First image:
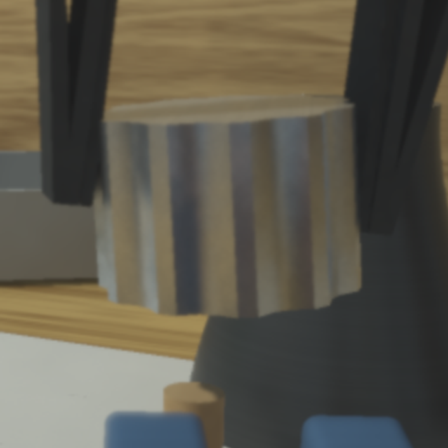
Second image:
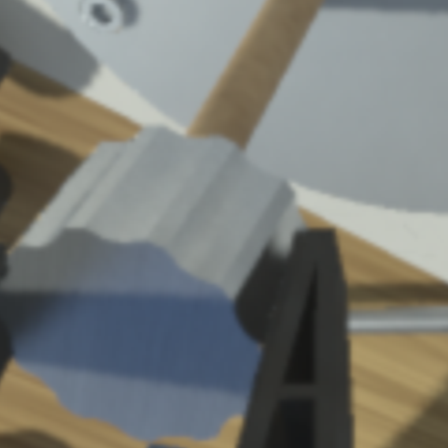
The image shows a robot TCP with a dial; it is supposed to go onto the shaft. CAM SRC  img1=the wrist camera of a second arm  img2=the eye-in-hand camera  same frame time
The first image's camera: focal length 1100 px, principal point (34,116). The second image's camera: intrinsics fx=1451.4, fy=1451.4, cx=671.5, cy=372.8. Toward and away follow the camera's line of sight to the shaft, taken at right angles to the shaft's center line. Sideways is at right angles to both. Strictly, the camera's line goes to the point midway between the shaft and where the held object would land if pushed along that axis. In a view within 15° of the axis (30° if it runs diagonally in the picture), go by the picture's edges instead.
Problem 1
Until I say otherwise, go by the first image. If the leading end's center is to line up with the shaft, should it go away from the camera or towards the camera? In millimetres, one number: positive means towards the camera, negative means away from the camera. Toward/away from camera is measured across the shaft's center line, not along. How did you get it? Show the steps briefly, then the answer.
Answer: The first image: leading end at (227,281), shaft at (193,391)
The second image: leading end at (199,234), shaft at (204,160)
Let g be the gap along the axis, d the offset away from the first image's camera, and s the offset to the right in the first image
s ≈ 3.4 mm
In the first image it looks 12.0 mm out along the axis: 0.95 g + 0.33 d = 12.0
In the second image it looks 7.5 mm out along the axis: 0.62 g - 0.74 d - 0.25 s = 7.5
Solving: g = 12.8 mm, d = -0.5 mm
Answer: -0.5
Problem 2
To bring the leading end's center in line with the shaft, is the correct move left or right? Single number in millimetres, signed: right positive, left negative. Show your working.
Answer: Leading end at (227,281), shaft at (193,391)
Gap along the axis ≈ 12.9 mm
Pushed straight on, it lands at (224,395)
Its miss has a component of 31.2 px right
Scale that way ≈ 9.09 px/mm
Offset = 31.2 / 9.09 = 3.4 mm
Answer: -3.4
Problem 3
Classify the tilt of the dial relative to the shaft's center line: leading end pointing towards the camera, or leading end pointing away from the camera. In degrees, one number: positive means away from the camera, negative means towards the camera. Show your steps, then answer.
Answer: If it were straight, the dial would be seen about 77° from end-on
It's seen about 75° from end-on
Its tail end leans 77 - 75 = 2° towards the camera, so its leading end points away from the camera
Answer: 2
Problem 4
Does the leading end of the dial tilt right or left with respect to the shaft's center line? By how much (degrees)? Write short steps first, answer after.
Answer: Leading end at (227,281)
10 mm back along its center line: (223,191)
If it were straight, that would be at (229,191)
The difference has a component of 6.5 px left
At about 9.31 px/mm, that's 6.5 / 9.31 = 0.7 mm
Its tail end leans asin(0.7 / 10) = 4° that way, so its leading end points right
Answer: 4 deg right
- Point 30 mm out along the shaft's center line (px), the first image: (199,125)
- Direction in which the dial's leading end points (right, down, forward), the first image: [0.06, 0.99, 0.10]
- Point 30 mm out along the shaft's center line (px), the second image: (114,318)
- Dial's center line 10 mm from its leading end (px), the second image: (164,288)
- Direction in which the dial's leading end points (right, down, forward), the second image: [0.13, -0.65, 0.75]
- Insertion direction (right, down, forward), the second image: [0.06, -0.65, 0.76]
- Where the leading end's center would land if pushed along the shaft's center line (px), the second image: (233,172)
